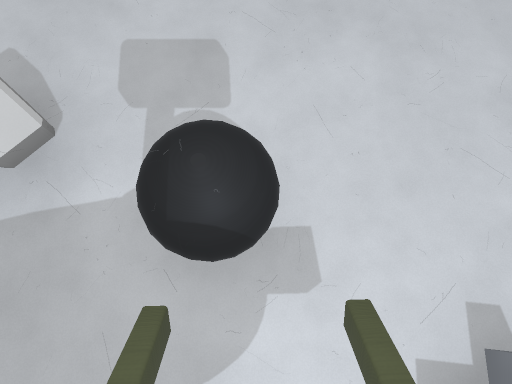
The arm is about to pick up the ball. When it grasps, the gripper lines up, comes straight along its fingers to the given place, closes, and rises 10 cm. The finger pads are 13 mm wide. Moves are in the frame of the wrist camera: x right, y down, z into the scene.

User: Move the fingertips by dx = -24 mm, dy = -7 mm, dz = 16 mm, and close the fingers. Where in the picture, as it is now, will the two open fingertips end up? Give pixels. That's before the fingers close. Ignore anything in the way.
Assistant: (124, 285) and (277, 280)

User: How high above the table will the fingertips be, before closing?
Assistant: 38 mm

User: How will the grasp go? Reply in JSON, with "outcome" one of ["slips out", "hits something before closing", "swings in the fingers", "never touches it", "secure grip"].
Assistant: {"outcome": "never touches it"}
